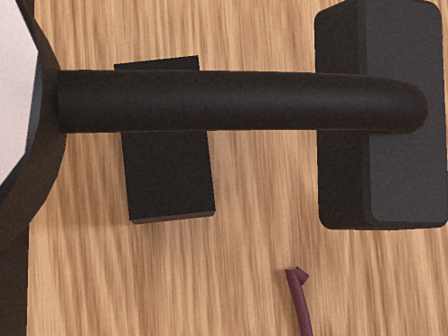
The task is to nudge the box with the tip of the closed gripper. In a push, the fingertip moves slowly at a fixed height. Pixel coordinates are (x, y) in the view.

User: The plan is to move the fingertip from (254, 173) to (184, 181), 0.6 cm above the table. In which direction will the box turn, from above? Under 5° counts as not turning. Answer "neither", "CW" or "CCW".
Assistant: CW
